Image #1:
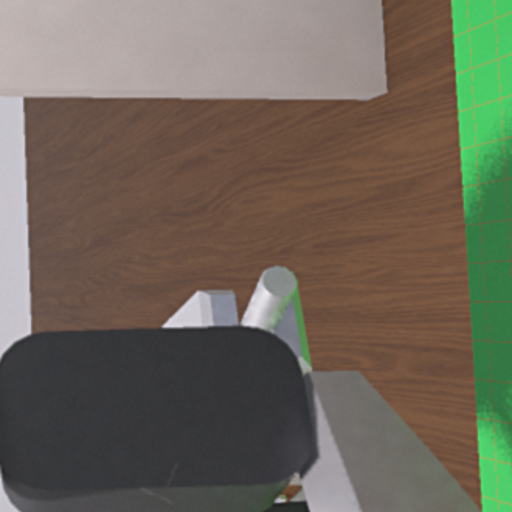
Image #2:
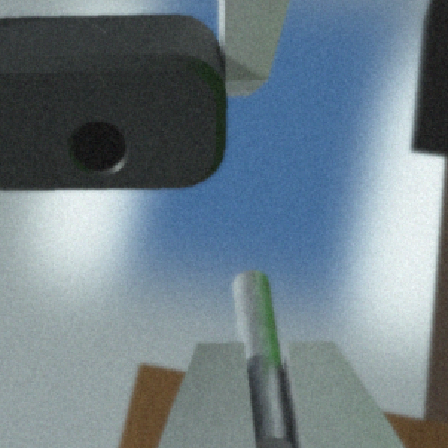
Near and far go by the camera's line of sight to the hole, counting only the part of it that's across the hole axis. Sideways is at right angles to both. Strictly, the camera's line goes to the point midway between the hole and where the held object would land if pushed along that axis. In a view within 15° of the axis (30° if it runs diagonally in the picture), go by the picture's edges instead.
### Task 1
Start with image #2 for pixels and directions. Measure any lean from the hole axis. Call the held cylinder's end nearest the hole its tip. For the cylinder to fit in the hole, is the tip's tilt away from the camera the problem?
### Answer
No

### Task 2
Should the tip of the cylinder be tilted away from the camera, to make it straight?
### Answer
Yes

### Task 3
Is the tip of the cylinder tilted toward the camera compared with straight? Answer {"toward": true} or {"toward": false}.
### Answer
{"toward": true}

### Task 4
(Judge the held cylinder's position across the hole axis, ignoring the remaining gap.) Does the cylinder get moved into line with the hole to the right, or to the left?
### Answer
left

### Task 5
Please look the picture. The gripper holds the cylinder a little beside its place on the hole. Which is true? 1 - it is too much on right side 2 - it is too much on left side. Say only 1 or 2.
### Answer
1

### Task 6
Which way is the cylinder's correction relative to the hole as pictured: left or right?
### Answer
Left

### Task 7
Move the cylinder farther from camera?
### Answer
No

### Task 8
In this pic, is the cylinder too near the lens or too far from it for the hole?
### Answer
Too far

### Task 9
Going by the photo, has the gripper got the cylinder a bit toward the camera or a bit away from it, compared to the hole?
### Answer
A bit away from the camera, 25.7 mm.
